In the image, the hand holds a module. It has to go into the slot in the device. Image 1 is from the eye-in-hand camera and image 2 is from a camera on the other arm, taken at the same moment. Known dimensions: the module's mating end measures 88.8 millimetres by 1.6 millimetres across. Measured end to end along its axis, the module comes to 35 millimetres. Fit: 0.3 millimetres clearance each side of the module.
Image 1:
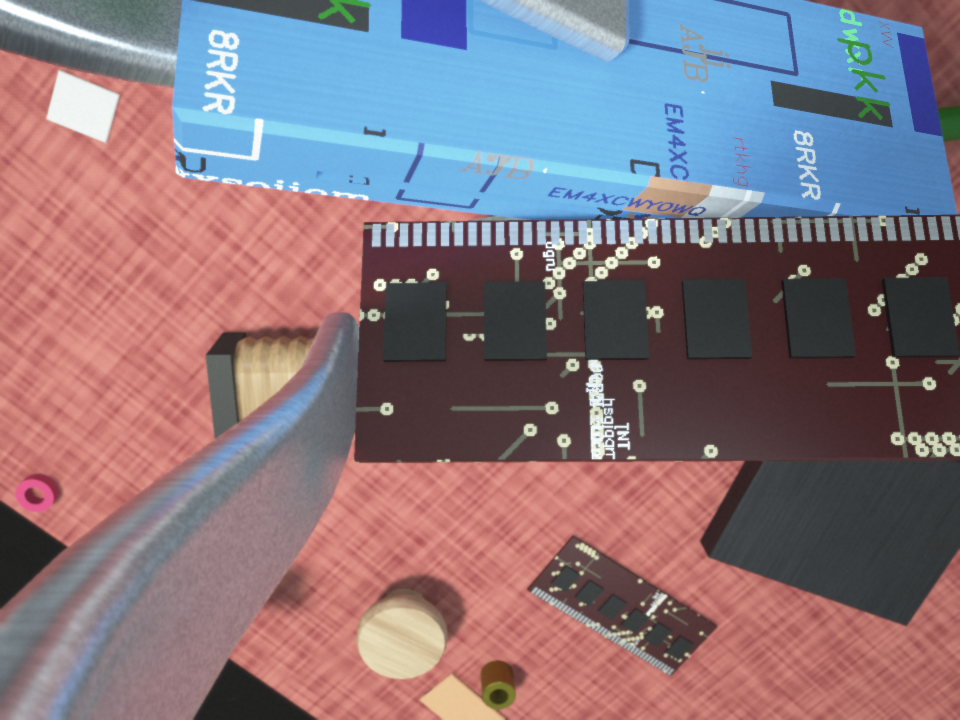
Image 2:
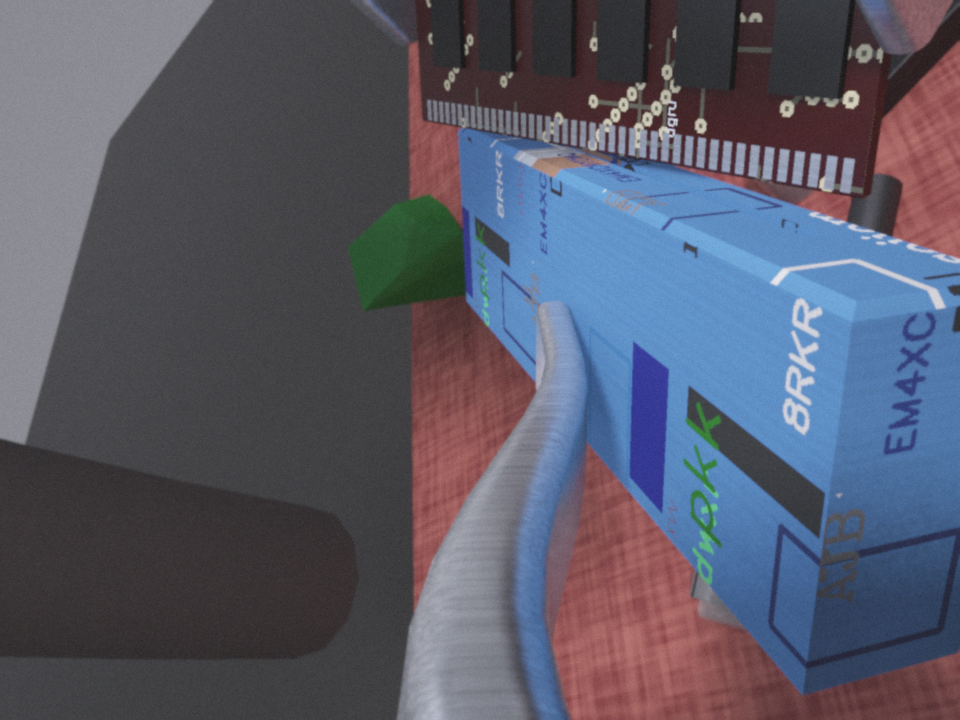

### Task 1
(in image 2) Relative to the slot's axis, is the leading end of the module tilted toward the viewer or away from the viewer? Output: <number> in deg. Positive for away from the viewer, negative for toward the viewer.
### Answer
1

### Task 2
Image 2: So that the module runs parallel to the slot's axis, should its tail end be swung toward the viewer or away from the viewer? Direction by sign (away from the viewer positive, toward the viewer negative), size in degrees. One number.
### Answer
1

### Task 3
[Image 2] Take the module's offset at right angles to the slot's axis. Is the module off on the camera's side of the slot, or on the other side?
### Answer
the other side

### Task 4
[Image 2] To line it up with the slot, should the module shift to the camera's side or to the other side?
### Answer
the camera's side

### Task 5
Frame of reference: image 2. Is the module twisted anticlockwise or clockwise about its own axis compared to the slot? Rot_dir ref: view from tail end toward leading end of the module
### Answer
Anticlockwise

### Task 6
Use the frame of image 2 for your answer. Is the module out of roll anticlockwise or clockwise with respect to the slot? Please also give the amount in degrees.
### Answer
Anticlockwise, 19°

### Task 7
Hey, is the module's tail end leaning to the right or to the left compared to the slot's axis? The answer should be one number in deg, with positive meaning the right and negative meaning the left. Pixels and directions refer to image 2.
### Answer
1
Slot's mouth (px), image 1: [622, 214]
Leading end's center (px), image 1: [667, 219]
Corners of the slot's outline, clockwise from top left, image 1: [330, 172], [866, 242], [856, 247], [328, 179]
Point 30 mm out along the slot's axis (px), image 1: [636, 414]
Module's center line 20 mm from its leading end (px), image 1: [676, 351]
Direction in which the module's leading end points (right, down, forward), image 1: [0.00, -0.96, 0.27]
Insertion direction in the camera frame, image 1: [-0.02, -0.96, 0.28]
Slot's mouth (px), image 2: [618, 162]
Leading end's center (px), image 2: [585, 148]
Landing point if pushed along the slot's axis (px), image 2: [585, 158]
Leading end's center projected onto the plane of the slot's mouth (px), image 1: [666, 211]
